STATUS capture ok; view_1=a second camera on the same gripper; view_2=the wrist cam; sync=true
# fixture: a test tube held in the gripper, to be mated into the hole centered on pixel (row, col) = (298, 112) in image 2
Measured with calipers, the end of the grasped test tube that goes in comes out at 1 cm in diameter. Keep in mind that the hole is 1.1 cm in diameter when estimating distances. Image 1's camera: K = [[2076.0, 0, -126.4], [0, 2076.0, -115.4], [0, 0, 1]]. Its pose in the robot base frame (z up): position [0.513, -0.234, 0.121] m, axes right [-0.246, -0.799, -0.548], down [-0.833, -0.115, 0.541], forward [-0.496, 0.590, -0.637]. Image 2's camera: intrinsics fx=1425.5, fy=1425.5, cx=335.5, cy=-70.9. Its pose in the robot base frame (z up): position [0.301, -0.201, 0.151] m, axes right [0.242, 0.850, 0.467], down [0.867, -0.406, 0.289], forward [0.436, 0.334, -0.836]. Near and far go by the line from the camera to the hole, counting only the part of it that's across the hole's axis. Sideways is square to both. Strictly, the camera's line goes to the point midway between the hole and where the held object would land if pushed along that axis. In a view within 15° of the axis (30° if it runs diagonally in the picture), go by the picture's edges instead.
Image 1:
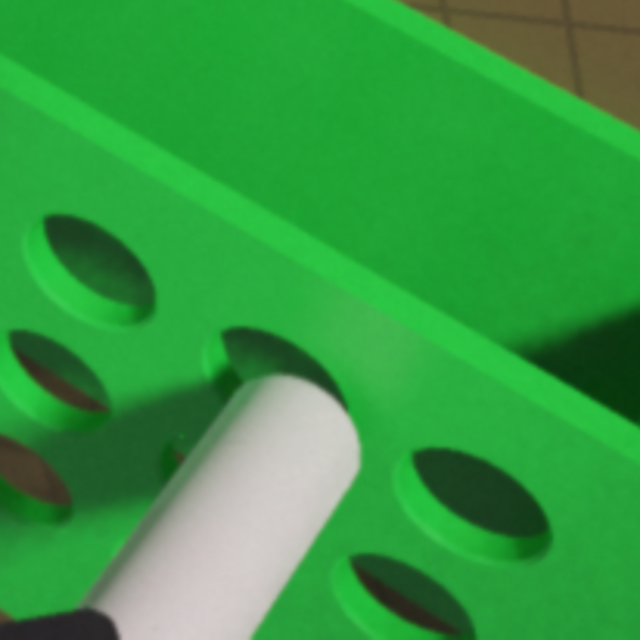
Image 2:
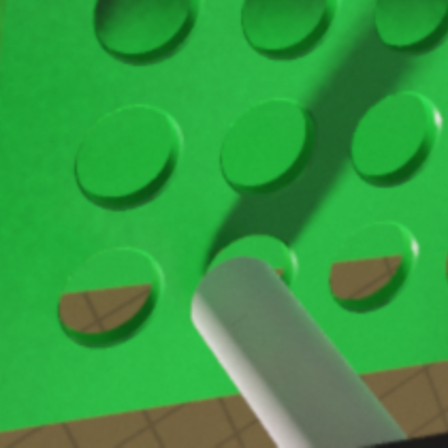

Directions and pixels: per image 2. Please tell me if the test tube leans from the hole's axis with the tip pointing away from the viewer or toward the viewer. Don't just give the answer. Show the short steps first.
Tip at [230, 292]
20 mm back along its center line: [321, 414]
If it were straight, that would be at [315, 397]
The difference has a component of 17.5 px away from the viewer
At about 7.65 px/mm, that's 17.5 / 7.65 = 2.3 mm
Its back end leans asin(2.3 / 20) = 7° that way, so its tip points toward the viewer
Answer: toward
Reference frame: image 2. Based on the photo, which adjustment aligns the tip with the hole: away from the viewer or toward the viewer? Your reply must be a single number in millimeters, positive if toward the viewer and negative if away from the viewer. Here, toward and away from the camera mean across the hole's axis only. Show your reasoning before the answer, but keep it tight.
Image 2: tip at [230, 292], hole at [112, 298]
Image 1: tip at [300, 426], hole at [470, 508]
Let g be the gap along the axis, d the offset away from image 2's camera, and s the offset to the right in image 2
s ≈ 10.2 mm
In image 2 it looks 6.7 mm out along the axis: 0.6 g + 0.8 d - 0.04 s = 6.7
In image 1 it looks 0.9 mm out along the axis: 0.81 g - 0.49 d + 0.32 s = 0.9
Solving: g = 1.7 mm, d = 7.6 mm
Answer: +7.6
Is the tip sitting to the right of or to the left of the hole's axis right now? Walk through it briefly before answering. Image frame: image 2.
Tip at [230, 292], hole at [112, 298]
Gap along the axis ≈ 1.7 mm
Pushed straight in, it lands at [224, 284]
Its miss has a component of 99.0 px to the right
Scale that way ≈ 9.75 px/mm
Offset = 99.0 / 9.75 = 10.2 mm
Answer: right
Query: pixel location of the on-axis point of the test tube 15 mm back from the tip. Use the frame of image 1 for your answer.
[203, 564]
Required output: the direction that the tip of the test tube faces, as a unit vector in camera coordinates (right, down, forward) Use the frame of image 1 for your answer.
[0.57, -0.44, 0.69]
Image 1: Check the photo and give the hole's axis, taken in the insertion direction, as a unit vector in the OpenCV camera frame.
[0.55, -0.54, 0.64]
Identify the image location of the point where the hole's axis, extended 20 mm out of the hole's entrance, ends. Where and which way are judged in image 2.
[185, 408]
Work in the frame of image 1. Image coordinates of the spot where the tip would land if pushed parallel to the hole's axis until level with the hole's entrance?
[309, 410]
